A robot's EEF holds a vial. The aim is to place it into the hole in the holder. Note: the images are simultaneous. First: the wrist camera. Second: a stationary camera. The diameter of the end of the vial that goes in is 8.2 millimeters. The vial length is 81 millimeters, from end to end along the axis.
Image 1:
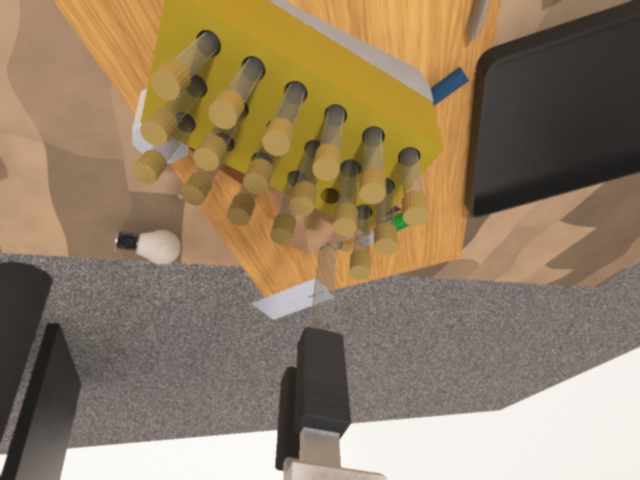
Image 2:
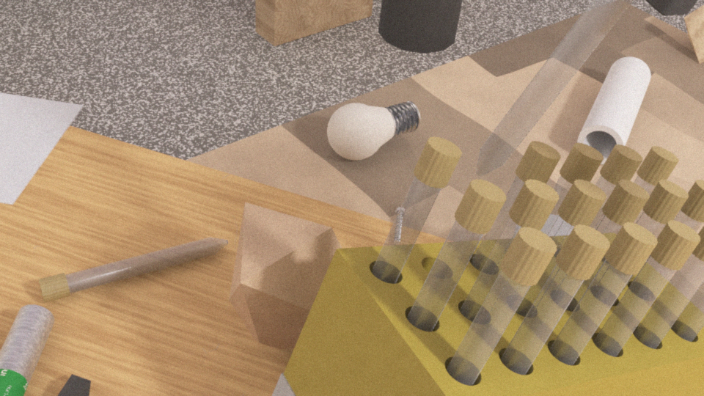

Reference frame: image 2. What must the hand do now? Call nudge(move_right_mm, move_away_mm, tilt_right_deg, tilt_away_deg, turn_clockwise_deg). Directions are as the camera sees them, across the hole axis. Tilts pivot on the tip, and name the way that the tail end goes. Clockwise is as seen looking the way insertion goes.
nudge(1.6, 2.0, -10, 4, 0)
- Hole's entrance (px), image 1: [330, 196]
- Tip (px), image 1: [328, 244]
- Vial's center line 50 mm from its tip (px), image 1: [321, 319]
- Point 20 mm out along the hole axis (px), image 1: [326, 219]
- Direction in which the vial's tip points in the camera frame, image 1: [0.09, -0.54, 0.84]
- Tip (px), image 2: [478, 173]
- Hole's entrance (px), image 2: [437, 267]
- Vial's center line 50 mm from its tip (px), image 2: [582, 38]
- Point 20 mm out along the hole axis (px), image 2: [462, 217]
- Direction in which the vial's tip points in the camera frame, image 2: [-0.46, 0.69, 0.56]
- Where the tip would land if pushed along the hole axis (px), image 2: [431, 268]
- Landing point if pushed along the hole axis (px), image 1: [334, 198]
